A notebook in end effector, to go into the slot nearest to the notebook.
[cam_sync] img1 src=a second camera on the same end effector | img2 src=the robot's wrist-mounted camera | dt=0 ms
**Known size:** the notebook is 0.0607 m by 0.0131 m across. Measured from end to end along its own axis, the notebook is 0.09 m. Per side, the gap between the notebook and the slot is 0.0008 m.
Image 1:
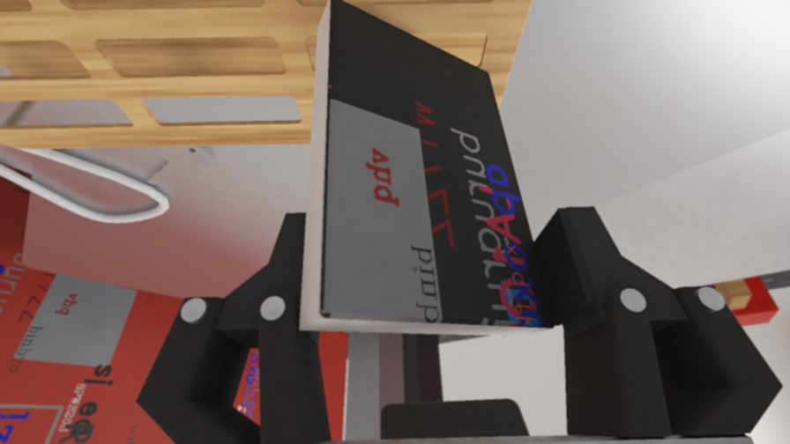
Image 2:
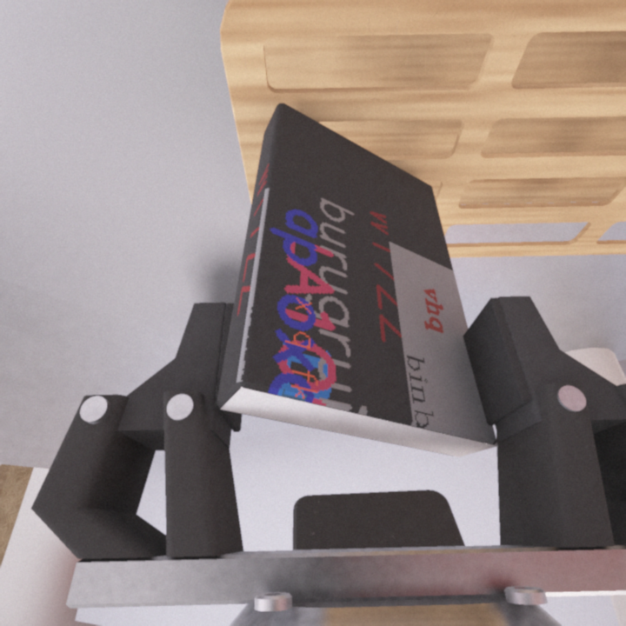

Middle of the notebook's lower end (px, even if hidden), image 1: (410, 53)
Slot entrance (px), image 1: (396, 54)
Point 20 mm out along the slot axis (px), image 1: (398, 91)
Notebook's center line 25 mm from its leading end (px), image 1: (417, 108)
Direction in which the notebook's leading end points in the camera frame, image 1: [-0.06, -0.89, 0.45]
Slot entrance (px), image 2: (366, 141)
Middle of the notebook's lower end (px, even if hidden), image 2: (353, 162)
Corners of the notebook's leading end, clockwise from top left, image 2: (279, 101), (432, 187), (410, 209), (264, 134)
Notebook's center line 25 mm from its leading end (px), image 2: (356, 212)
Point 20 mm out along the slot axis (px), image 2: (372, 182)
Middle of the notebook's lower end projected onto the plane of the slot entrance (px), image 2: (351, 151)
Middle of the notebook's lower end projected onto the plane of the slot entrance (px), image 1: (409, 43)
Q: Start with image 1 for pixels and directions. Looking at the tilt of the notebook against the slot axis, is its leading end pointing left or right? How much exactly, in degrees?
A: 2° left
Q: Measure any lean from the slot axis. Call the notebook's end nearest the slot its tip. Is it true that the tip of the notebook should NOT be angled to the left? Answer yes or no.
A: yes
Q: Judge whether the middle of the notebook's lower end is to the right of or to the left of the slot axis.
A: Right
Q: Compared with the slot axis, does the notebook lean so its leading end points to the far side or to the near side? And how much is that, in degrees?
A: 5° to the near side
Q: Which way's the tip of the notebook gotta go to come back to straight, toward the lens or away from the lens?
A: Away
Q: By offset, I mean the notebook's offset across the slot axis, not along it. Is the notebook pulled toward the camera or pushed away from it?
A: pulled
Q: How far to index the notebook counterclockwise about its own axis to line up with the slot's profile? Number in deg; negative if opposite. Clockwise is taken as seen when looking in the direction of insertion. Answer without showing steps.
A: 29
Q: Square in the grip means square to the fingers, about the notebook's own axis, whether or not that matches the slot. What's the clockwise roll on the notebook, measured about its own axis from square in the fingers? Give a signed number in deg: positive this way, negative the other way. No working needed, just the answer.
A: 29
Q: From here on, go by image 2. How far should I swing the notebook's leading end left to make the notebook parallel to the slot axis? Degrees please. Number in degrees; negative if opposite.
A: 1
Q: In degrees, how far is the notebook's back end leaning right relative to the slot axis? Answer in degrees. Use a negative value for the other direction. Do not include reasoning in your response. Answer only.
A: -1
